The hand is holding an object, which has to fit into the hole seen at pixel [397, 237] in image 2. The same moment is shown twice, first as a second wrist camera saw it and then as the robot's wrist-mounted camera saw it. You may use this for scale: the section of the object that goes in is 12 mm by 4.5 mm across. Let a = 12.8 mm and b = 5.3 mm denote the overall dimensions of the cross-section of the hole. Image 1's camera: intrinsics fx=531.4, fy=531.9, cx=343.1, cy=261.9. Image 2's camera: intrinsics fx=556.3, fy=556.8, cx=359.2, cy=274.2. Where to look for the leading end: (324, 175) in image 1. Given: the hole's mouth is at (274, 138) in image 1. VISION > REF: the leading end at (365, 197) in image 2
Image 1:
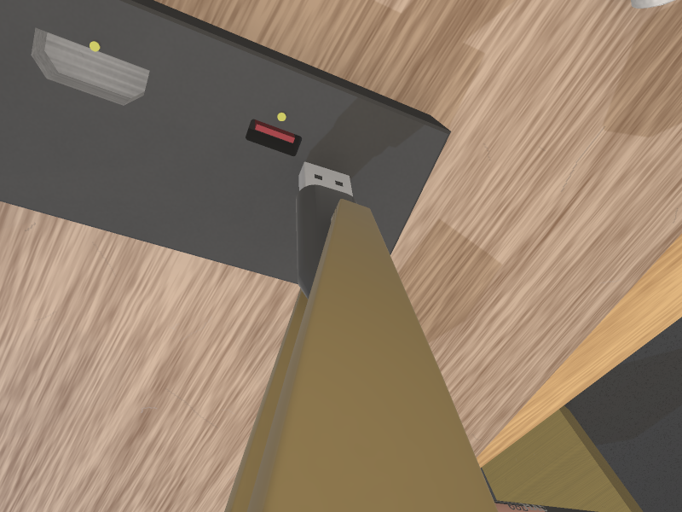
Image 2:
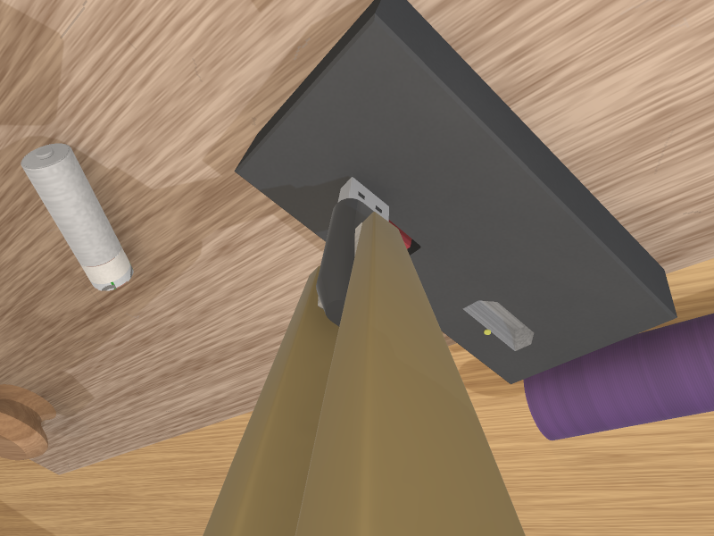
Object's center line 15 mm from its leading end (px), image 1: (327, 210)
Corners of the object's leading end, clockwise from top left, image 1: (304, 160), (349, 175), (343, 189), (298, 176)
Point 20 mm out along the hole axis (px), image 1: (277, 163)
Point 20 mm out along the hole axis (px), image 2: (384, 293)
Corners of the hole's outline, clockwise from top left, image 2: (372, 227), (386, 217), (422, 247), (407, 256)
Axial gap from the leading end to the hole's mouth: 0.0016 m
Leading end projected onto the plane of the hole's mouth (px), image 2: (366, 193)
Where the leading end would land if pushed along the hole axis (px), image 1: (323, 173)

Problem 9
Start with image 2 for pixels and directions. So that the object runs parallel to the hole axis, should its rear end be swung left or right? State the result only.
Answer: Left

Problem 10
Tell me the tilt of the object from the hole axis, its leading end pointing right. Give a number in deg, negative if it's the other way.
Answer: -5.3

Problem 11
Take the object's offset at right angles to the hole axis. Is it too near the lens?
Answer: Yes

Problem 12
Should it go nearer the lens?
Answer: No

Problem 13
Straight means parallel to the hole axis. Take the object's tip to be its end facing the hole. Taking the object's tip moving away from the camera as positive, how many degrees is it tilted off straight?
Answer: 11.1°

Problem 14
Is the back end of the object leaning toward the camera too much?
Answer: Yes

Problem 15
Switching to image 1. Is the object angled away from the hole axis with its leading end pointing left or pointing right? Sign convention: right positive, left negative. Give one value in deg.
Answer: +5.9

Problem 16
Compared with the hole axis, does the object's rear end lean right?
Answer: No
